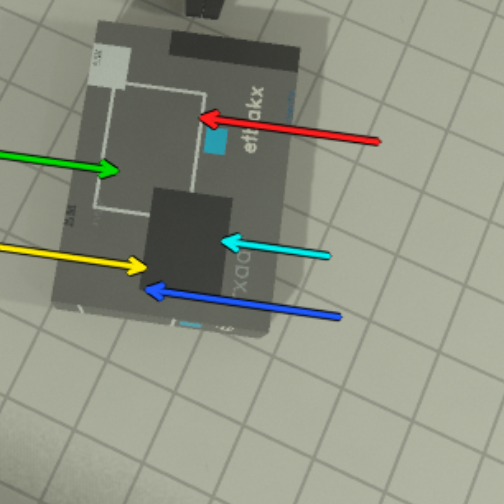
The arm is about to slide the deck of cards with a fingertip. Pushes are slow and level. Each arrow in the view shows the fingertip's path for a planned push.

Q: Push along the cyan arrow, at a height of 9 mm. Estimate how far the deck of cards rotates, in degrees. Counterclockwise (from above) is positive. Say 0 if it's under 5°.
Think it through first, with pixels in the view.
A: The push goes from (327, 256) to (224, 241).
In the view, it goes mostly left.
The center of mass is at (178, 178).
The push's line passes below the center of mass.
Pushing left, below the center of mass, turns it clockwise.
Answer: -10
